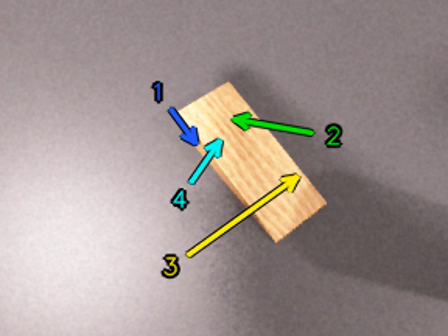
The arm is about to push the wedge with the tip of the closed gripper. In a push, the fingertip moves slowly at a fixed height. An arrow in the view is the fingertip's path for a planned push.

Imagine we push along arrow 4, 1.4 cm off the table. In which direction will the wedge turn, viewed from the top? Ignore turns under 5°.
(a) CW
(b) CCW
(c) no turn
a
